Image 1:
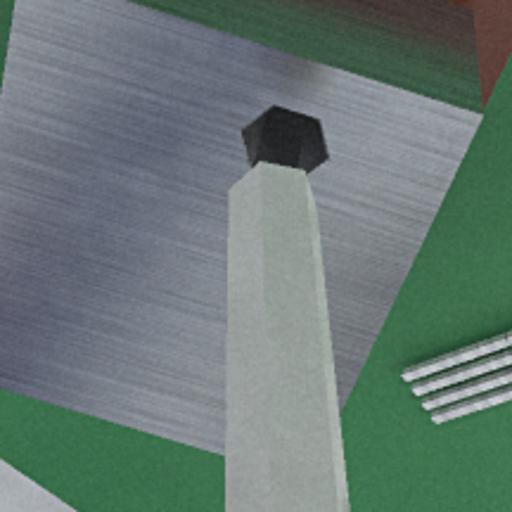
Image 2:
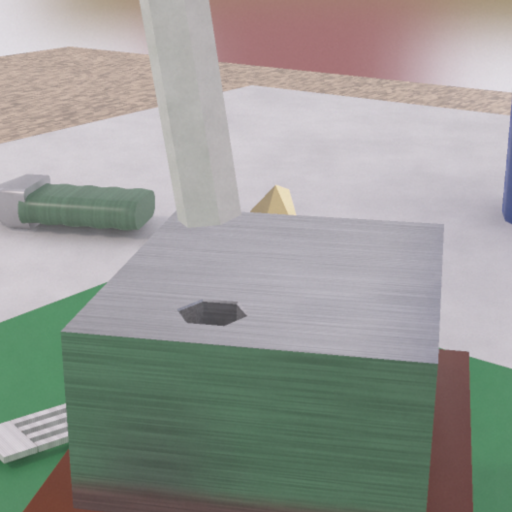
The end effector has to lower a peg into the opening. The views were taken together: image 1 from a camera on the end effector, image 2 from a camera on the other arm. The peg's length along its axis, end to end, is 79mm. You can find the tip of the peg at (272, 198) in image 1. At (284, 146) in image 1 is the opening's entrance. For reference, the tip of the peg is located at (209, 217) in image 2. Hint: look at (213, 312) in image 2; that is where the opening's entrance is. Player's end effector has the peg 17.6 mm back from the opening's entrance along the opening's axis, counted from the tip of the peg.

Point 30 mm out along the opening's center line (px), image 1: (253, 288)
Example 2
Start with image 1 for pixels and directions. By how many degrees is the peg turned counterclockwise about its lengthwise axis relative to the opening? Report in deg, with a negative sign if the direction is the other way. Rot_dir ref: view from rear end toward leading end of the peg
+2.4
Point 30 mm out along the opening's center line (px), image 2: (211, 134)
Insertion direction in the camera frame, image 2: [0.00, 0.93, 0.36]
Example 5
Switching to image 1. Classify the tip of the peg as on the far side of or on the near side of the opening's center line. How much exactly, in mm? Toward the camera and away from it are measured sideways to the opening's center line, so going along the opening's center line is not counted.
Near side, 3.5 mm
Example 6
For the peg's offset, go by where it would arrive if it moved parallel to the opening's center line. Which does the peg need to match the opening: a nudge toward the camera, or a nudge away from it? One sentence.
It needs a nudge away from the camera.
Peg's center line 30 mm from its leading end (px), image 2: (177, 23)
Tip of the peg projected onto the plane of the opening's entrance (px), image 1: (288, 123)
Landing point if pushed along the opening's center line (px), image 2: (210, 320)
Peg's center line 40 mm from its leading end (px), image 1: (286, 468)
